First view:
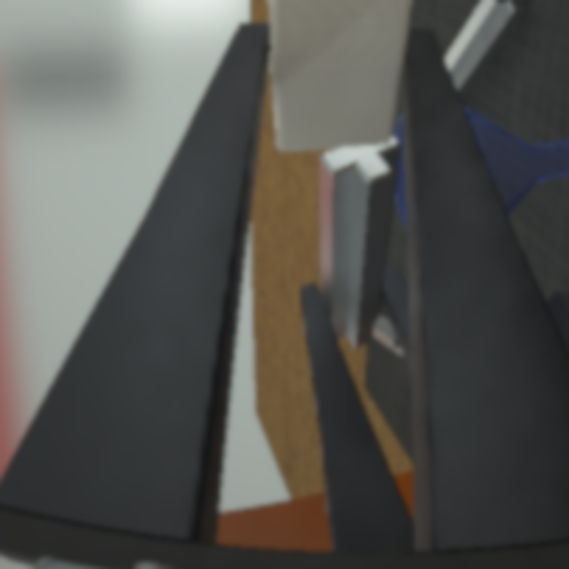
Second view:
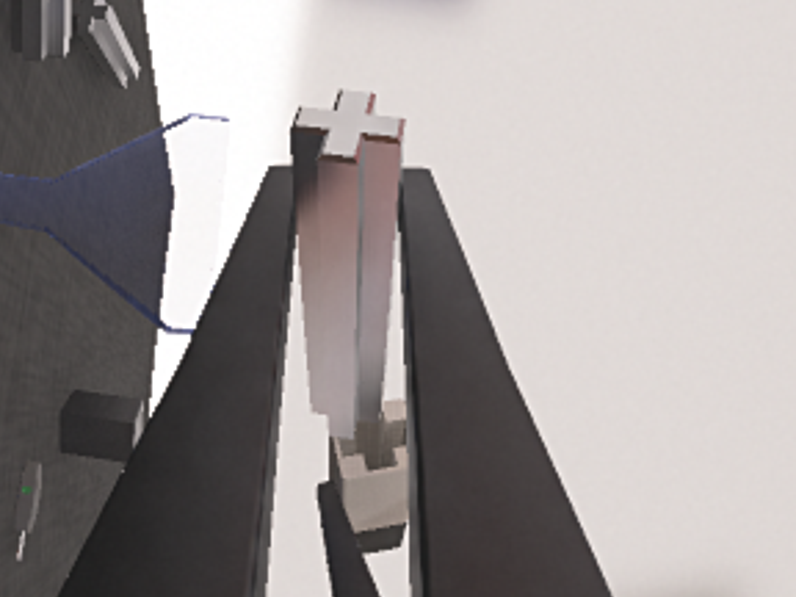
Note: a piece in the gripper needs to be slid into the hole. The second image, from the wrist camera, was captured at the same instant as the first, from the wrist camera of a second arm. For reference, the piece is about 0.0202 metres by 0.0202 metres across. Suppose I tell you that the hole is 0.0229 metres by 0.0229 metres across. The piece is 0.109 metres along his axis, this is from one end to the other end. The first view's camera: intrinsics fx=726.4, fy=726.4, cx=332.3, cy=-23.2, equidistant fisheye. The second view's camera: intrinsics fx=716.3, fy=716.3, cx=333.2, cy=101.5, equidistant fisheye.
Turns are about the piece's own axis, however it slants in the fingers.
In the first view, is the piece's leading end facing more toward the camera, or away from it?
toward
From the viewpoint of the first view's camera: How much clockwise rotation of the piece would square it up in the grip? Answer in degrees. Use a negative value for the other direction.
9.4
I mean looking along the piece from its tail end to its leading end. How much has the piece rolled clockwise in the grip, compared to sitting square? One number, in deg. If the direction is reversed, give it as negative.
9.4
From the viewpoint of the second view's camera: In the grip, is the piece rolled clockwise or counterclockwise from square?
clockwise
